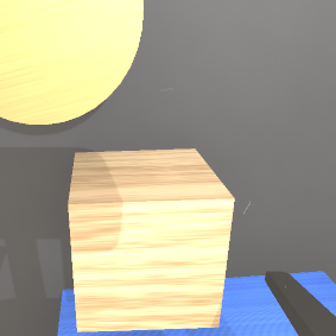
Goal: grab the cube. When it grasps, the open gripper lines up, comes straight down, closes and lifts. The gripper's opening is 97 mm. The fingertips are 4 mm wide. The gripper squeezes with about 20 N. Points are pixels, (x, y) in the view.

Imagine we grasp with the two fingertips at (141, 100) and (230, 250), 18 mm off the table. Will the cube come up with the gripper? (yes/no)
no
